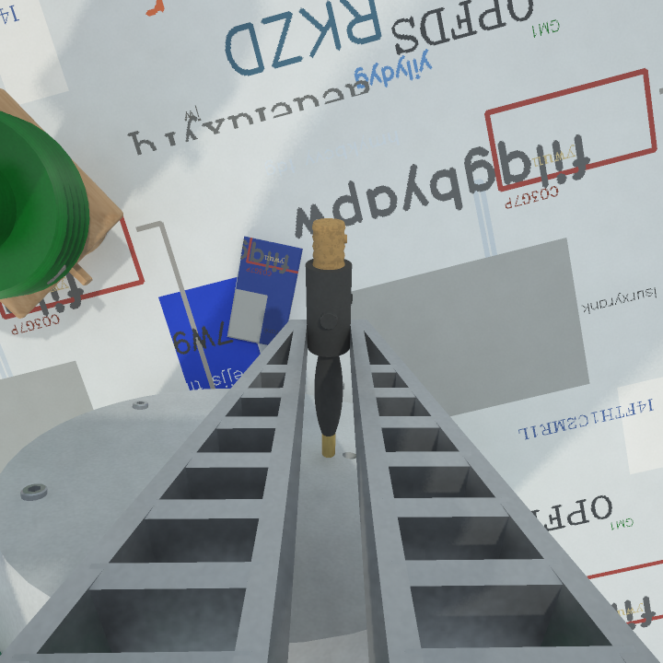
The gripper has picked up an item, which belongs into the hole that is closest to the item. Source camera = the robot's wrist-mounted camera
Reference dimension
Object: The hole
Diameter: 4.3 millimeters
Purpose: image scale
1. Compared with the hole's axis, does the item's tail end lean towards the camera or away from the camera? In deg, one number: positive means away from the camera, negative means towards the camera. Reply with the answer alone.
-17
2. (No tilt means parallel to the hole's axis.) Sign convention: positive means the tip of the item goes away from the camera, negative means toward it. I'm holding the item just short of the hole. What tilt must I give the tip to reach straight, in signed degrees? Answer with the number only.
-17
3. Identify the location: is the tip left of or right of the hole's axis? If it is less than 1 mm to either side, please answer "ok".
left
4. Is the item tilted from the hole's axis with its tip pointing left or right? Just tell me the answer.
right
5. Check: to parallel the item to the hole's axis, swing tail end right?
yes
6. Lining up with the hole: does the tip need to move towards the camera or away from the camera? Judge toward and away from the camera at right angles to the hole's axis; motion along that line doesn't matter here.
away
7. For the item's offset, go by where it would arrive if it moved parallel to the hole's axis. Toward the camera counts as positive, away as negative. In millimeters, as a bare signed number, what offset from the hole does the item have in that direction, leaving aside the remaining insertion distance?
2
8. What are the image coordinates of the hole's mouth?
(349, 455)
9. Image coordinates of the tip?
(328, 453)
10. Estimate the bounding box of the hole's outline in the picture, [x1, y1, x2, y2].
[342, 452, 357, 458]
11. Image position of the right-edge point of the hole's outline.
(357, 456)
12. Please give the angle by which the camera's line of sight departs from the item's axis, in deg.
48°
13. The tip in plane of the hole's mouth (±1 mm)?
yes
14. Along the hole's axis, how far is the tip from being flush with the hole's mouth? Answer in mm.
1 mm
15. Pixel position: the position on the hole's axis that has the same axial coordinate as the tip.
(350, 453)
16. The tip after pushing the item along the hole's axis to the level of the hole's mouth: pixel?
(328, 455)
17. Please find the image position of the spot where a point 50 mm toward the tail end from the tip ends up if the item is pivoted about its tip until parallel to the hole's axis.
(350, 273)
